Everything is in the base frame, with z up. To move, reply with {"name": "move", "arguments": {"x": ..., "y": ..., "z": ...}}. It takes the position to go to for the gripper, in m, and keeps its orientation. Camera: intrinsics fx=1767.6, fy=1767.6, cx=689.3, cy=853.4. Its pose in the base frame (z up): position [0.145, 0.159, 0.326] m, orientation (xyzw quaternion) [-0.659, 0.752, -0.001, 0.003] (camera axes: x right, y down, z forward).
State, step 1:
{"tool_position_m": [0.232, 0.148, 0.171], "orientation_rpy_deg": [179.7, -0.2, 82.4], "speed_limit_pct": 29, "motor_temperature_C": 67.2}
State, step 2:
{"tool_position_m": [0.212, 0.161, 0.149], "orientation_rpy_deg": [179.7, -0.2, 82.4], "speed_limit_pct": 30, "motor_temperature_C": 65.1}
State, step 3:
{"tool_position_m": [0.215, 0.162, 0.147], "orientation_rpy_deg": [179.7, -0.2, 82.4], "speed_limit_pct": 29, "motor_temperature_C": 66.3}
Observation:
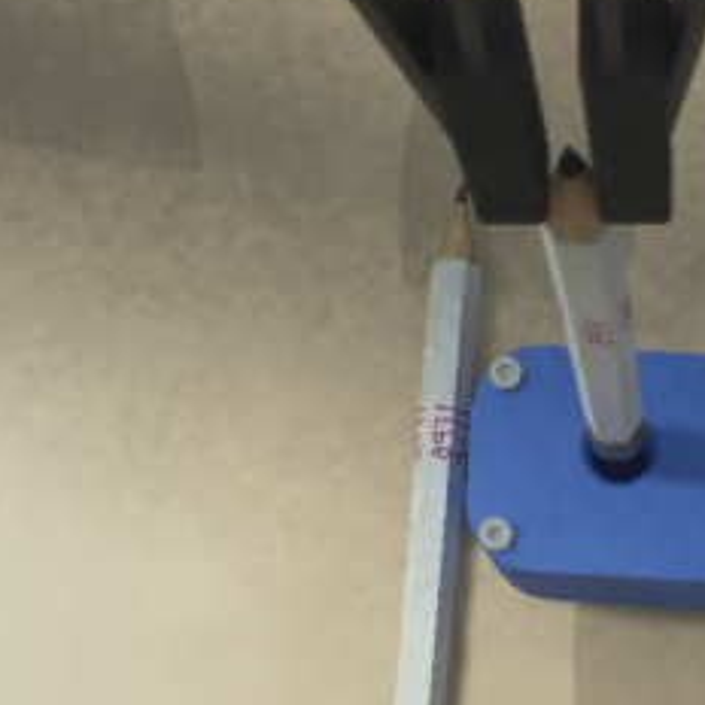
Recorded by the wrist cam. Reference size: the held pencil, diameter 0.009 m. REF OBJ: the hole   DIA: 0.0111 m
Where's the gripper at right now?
[0.215, 0.162, 0.147]

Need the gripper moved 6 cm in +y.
{"name": "move", "arguments": {"x": 0.215, "y": 0.222, "z": 0.147}}

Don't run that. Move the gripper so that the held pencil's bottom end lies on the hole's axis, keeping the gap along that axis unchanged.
{"name": "move", "arguments": {"x": 0.215, "y": 0.162, "z": 0.147}}

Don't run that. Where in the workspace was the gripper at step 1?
[0.232, 0.148, 0.171]

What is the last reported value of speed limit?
29%
